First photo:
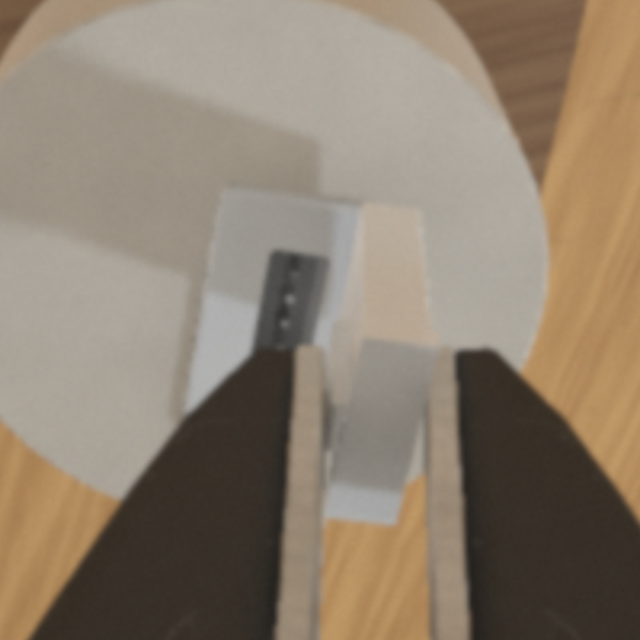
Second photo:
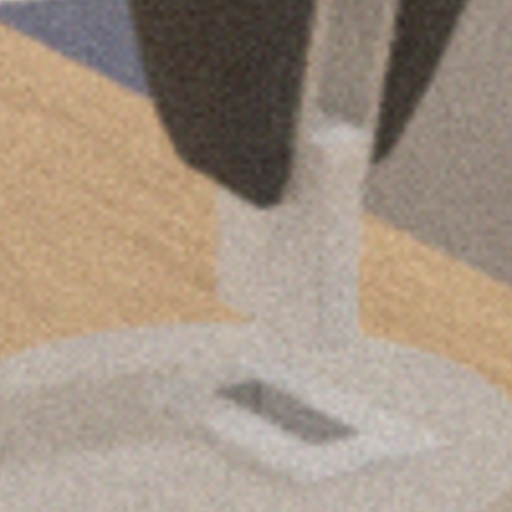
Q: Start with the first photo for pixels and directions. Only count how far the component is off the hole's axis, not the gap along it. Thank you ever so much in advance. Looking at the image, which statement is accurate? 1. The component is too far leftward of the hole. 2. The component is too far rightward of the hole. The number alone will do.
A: 2
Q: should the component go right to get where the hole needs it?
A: no
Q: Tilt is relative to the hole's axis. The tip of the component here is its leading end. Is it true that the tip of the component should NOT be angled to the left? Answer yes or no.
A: no
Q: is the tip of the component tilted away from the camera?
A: no
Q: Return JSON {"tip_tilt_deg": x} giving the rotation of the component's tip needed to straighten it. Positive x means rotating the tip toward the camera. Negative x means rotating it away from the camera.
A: {"tip_tilt_deg": -3.7}
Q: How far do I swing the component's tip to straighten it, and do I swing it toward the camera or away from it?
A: 3.7°, away from the camera
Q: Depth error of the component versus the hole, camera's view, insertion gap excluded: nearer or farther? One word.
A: nearer
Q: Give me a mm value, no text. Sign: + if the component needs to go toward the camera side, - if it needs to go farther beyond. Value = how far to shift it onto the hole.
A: -7.8
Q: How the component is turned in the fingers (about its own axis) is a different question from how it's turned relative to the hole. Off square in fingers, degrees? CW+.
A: +9.8°
